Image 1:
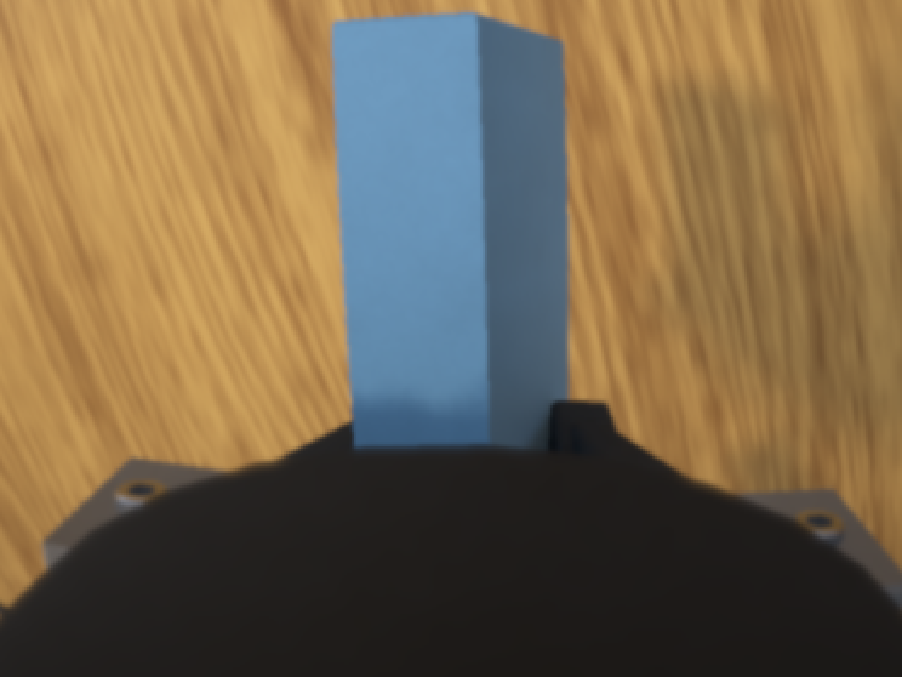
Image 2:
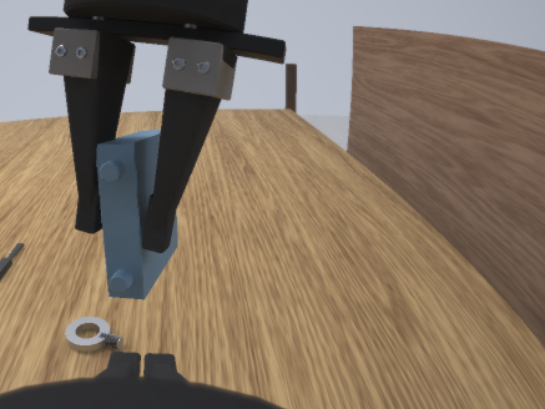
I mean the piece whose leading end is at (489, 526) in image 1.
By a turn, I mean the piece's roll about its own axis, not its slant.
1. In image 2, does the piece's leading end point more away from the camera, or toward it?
Toward

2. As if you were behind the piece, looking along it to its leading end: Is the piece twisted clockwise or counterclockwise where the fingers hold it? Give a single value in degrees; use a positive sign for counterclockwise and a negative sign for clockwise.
-12

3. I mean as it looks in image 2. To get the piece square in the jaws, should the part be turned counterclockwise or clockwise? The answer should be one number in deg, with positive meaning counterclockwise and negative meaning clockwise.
-12

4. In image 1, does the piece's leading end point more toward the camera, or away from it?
Away
